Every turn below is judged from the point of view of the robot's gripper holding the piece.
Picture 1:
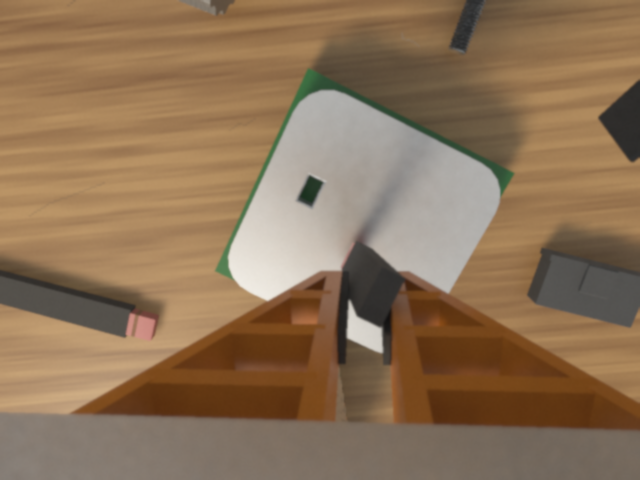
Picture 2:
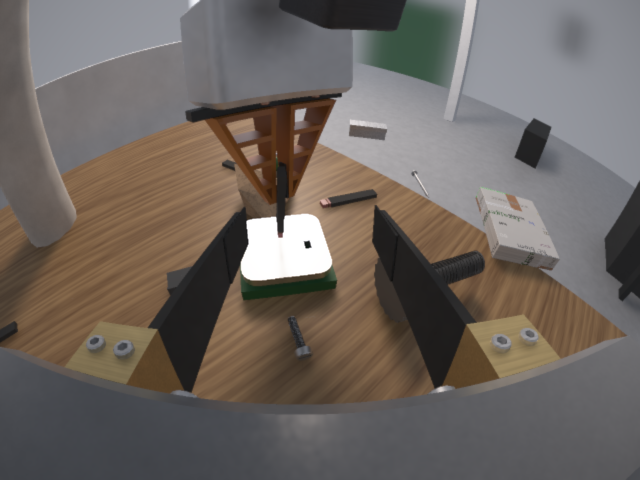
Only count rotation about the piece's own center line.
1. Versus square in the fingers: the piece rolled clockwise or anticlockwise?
clockwise
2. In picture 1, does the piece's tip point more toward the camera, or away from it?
away
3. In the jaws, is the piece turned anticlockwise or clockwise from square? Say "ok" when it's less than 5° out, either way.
clockwise
